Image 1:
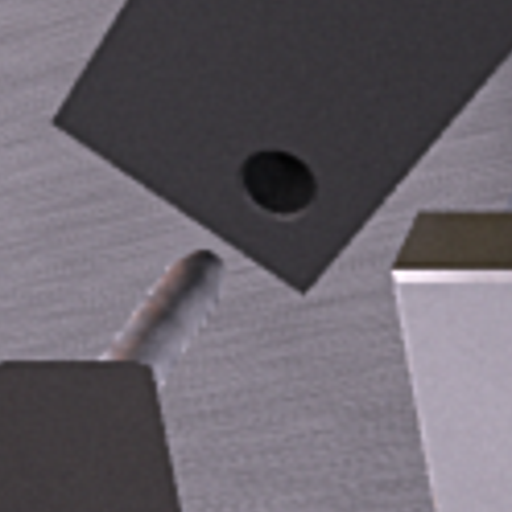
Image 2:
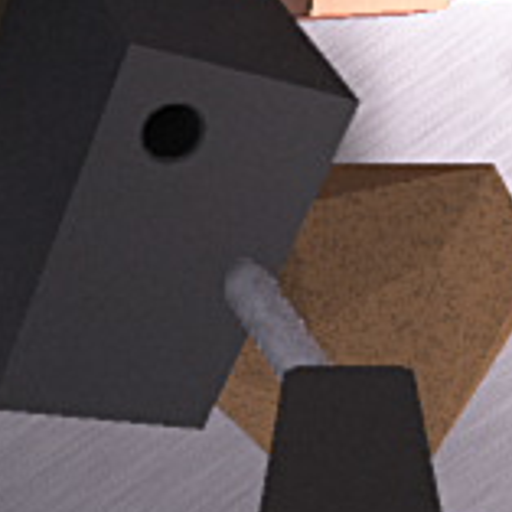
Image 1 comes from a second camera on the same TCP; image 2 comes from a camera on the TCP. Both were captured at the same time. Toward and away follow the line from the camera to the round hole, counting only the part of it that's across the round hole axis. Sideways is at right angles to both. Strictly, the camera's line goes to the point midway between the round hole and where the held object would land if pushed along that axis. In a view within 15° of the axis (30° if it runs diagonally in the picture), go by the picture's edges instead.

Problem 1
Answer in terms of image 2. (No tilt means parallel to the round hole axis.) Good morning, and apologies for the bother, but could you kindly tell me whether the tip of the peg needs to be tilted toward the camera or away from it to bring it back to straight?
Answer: Away
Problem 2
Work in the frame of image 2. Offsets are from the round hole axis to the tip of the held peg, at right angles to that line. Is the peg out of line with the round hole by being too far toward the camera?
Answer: No
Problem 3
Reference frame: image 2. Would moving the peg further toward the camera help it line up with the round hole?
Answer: Yes
